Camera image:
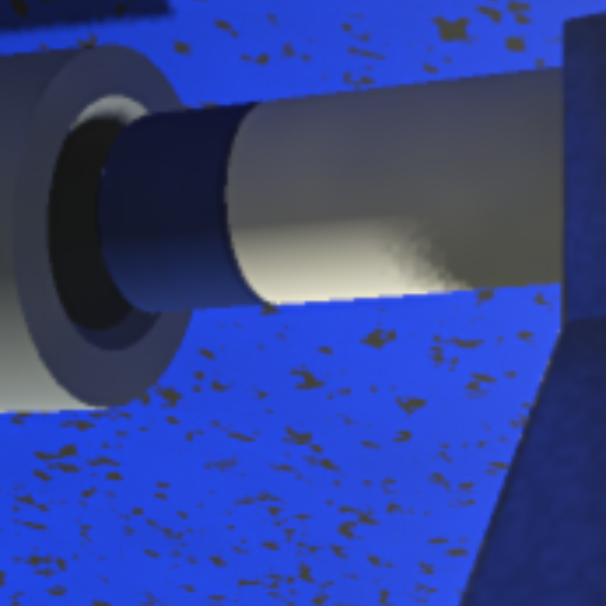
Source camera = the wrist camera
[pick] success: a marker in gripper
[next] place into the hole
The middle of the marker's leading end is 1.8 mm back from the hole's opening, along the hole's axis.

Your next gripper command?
Swing the marker's back end 3° further from the camera, pivoting on its leading end. Shift the marker 0.6 mm toward the bottom of the picture and 2.0 mm nearer to the camera. Then slide it straight in.
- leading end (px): [147, 212]
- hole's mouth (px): [119, 221]
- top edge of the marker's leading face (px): [145, 125]
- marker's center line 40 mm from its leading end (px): [540, 175]
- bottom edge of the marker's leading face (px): [150, 301]
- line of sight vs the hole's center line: 59°
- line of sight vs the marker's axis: 57°
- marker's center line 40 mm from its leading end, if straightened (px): [548, 184]
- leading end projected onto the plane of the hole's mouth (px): [130, 213]
